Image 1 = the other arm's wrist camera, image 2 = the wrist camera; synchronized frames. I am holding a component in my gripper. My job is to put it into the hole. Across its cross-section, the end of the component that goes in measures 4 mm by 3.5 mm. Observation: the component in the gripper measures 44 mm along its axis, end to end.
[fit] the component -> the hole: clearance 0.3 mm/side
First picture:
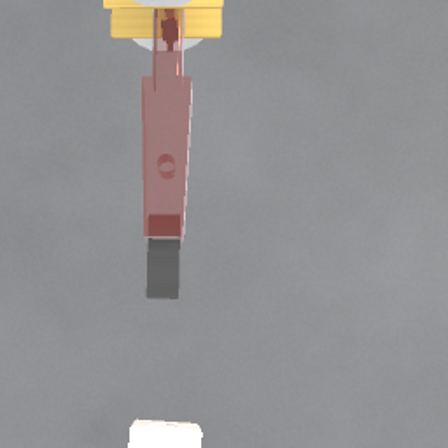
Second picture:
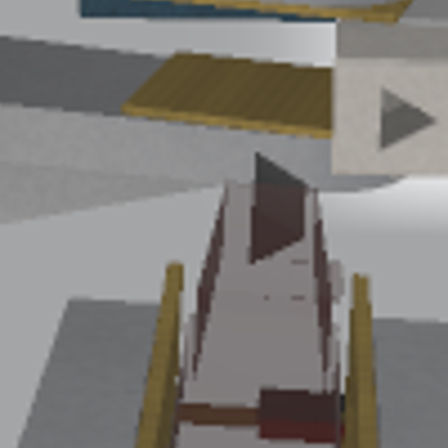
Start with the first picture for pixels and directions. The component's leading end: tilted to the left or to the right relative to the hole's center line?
right

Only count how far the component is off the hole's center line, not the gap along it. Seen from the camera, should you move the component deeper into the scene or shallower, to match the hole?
Deeper

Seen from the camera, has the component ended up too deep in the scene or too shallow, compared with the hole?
Too shallow
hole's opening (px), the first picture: (166, 424)
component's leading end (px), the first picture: (162, 299)
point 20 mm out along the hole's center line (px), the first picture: (175, 275)
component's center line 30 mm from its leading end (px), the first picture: (168, 62)
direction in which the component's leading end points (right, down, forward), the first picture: [-0.02, 1.00, -0.05]
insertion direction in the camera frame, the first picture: [-0.06, 1.00, -0.03]
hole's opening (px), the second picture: (400, 119)
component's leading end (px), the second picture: (272, 180)
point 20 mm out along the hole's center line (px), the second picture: (405, 226)
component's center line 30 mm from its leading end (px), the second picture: (260, 367)
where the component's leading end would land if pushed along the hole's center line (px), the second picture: (280, 98)
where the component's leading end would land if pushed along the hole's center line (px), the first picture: (154, 429)

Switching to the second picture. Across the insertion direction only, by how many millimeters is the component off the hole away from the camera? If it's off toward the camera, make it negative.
-1 mm

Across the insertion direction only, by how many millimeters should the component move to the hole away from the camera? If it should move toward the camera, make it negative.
+1 mm
